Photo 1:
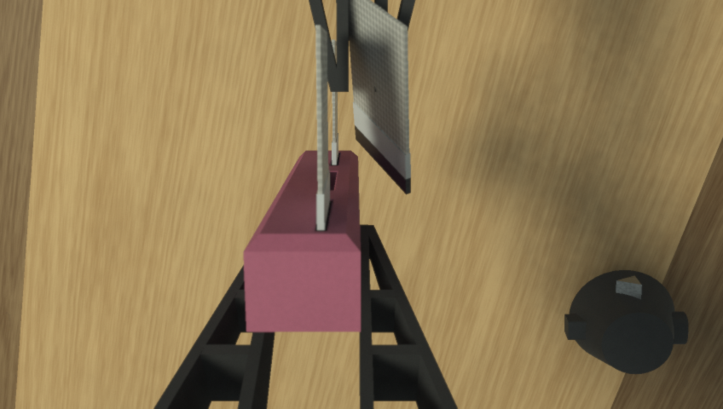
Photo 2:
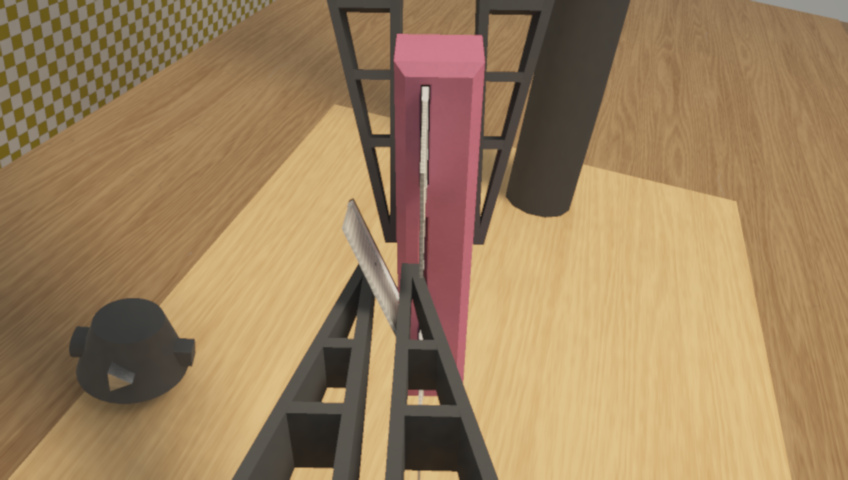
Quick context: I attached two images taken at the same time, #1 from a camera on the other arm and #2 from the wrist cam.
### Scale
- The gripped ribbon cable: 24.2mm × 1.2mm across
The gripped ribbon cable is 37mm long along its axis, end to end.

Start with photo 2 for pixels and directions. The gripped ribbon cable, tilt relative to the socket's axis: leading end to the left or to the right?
Left

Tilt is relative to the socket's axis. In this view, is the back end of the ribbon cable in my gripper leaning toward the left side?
No

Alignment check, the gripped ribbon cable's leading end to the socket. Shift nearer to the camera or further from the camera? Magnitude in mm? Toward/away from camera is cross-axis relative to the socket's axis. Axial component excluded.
Further, 7 mm

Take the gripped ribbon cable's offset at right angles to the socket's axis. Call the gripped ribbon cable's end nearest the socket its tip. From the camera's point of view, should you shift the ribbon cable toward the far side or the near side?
The far side

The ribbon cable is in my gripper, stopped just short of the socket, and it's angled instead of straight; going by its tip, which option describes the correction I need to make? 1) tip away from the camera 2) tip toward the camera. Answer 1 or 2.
2

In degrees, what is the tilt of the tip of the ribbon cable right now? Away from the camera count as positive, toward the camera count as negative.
+27°

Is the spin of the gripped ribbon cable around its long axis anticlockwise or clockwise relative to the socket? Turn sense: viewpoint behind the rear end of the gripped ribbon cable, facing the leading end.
Anticlockwise

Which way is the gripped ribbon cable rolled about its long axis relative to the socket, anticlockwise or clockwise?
Anticlockwise

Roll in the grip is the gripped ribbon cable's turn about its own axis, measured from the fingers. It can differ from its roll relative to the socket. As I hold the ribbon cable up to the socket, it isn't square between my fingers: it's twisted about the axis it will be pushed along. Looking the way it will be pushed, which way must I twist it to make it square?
Clockwise

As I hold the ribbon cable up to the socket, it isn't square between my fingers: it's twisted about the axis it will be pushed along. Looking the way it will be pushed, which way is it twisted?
Counterclockwise

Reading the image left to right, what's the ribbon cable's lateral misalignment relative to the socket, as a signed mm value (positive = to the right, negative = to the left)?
-12 mm
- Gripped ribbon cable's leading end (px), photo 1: (381, 164)
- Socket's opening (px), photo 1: (331, 179)
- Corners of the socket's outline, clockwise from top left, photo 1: (328, 171), (337, 171), (333, 190), (324, 190)
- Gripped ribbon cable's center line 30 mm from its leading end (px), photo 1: (375, 37)
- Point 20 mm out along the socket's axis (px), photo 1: (330, 93)
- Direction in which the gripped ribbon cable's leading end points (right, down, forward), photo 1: [0.07, 0.76, 0.64]
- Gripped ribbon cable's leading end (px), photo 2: (373, 245)
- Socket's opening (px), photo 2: (423, 258)
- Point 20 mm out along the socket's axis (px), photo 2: (421, 315)
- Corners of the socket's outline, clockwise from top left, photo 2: (419, 217), (428, 217), (426, 296), (418, 296)
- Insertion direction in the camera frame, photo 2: [0.03, -0.63, 0.78]
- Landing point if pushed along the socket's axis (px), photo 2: (375, 232)
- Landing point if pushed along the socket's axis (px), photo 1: (381, 186)

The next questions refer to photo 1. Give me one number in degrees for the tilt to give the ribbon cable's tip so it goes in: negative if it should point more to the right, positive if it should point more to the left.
+4°

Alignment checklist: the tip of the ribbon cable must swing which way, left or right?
left
